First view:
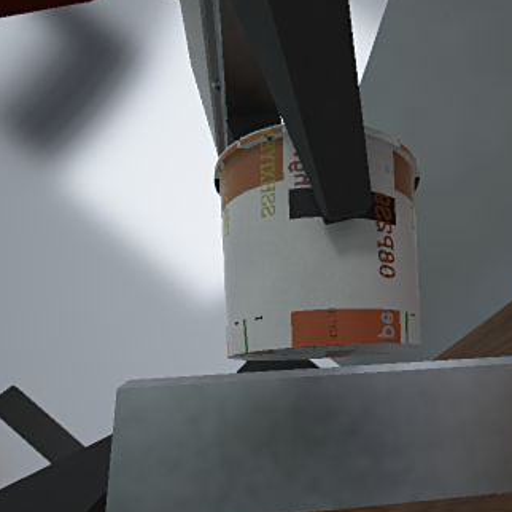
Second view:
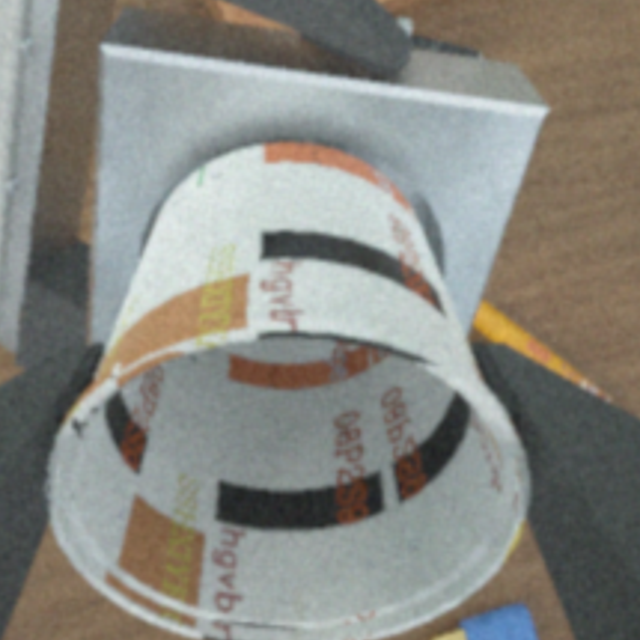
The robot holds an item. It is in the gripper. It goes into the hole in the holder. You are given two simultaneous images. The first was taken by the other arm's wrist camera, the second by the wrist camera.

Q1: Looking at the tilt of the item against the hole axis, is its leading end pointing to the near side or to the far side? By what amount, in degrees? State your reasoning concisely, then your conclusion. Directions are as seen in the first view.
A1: Leading end at [326, 353]
30 mm back along its center line: [321, 239]
If it were straight, that would be at [321, 239]
The difference has a component of 0.1 px to the near side
At about 1.31 px/mm, that's 0.1 / 1.31 = 0.1 mm
Its rear end leans asin(0.1 / 30) = 0° that way
Answer: 0 degrees
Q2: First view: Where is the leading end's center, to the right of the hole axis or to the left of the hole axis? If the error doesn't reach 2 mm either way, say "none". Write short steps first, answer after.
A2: Leading end at [326, 353], hole at [348, 370]
Gap along the axis ≈ 4.5 mm
Pushed straight in, it lands at [327, 372]
Its miss has a component of 21.4 px left
Scale that way ≈ 4.04 px/mm
Offset = 21.4 / 4.04 = 5.3 mm
Answer: left
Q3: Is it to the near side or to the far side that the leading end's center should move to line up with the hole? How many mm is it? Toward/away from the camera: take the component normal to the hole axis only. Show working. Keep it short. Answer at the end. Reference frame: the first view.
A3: The first view: leading end at [326, 353], hole at [348, 370]
The second view: leading end at [287, 262], hole at [292, 272]
Let g be the gap along the axis, d the offset away from the first view's camera, and s the offset to the right in the first view
s ≈ -5.3 mm
In the first view it looks 4.5 mm out along the axis: 1.0 g - 0.02 d = 4.5
In the second view it looks -0.8 mm across the axis (right is positive): 0.97 d - 0.23 s = -0.8
Solving: g = 4.5 mm, d = -2.1 mm
Answer: 2.1 mm to the far side
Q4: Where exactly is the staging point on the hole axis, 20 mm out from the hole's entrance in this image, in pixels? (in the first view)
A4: [343, 292]
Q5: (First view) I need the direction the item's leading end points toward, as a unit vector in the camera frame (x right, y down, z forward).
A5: [0.06, 0.96, -0.26]
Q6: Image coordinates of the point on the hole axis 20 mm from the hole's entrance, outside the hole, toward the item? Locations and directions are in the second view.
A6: [293, 353]
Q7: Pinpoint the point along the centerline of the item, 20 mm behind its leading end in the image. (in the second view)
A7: [287, 347]
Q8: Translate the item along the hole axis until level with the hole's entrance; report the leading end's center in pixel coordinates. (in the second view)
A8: [287, 246]
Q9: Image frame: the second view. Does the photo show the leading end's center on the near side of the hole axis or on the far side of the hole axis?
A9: near side
